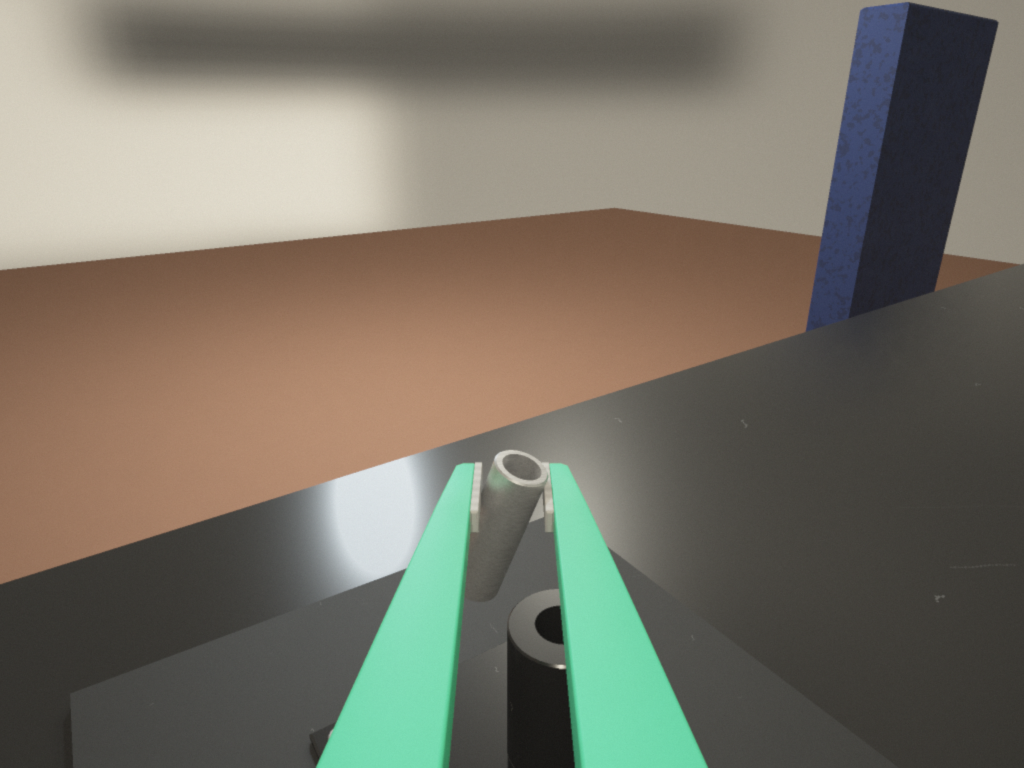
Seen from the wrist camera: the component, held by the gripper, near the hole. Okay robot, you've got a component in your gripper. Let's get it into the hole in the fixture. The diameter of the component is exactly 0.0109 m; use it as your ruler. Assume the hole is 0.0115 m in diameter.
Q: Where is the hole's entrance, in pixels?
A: (562,624)
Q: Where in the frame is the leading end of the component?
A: (474,581)
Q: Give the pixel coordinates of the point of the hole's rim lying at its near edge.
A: (564,644)
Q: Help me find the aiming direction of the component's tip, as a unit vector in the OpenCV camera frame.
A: [-0.32, 0.83, 0.45]
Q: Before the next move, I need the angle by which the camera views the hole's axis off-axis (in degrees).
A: 49 degrees
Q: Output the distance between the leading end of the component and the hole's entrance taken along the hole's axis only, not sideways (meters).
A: 0.006 m
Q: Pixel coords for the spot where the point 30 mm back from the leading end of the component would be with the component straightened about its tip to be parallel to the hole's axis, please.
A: (471,455)
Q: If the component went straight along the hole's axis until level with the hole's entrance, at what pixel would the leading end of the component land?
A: (474,605)
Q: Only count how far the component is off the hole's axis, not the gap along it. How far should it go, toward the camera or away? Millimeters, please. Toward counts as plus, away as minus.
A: +6 mm
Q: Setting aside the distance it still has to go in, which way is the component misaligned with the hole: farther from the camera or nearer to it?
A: Farther
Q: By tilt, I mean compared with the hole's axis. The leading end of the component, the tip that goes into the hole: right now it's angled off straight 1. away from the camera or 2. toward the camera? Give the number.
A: 1
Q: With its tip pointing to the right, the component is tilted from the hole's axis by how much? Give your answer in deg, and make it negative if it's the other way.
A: -18
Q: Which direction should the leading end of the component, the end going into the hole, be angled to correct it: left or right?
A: right
